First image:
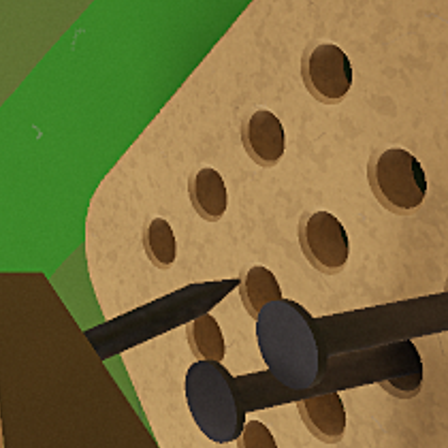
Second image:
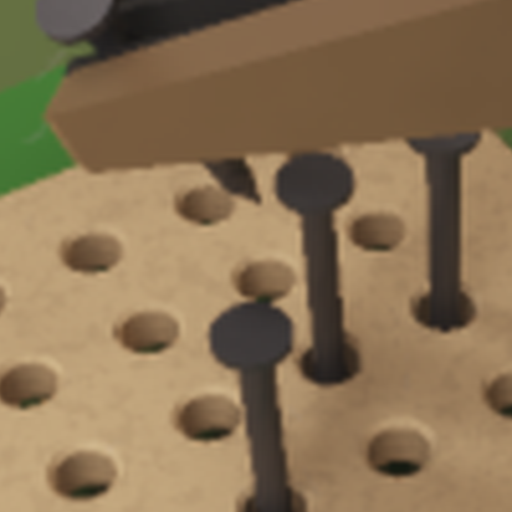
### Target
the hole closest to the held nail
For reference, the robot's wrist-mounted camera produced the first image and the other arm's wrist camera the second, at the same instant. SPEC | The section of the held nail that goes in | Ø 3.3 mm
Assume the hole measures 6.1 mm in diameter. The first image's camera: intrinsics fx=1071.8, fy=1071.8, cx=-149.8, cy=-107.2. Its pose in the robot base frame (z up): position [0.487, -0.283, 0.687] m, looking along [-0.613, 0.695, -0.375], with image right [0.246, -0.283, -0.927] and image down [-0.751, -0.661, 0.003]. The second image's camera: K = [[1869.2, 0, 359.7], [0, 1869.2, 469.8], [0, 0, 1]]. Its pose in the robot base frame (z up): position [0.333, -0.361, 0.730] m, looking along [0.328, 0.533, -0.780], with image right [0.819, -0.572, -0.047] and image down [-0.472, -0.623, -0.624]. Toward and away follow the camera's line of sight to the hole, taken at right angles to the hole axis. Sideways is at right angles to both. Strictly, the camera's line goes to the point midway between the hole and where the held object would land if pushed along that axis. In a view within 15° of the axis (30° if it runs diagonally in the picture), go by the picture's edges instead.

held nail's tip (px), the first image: (239, 280)
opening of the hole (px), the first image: (322, 240)
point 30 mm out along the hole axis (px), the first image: (96, 277)
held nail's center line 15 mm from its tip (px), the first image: (112, 337)
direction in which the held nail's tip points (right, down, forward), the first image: [0.93, -0.36, 0.11]
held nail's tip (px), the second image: (259, 202)
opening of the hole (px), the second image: (266, 276)
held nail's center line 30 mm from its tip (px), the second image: (109, 37)
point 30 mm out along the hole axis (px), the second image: (237, 41)
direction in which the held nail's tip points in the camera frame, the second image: [0.37, 0.33, 0.87]
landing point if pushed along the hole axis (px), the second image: (270, 294)
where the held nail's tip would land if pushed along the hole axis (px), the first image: (330, 264)
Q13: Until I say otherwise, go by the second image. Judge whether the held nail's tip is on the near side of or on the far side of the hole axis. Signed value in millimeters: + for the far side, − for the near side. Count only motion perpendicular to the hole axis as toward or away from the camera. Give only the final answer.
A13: -2.6
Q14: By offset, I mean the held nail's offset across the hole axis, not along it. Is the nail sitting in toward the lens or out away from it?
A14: in
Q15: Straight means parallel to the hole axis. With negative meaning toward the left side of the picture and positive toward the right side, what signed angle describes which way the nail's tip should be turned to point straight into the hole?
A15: -21°
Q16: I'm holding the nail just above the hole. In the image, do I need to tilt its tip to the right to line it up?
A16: No
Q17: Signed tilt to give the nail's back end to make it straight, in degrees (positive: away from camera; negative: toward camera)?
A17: +15°
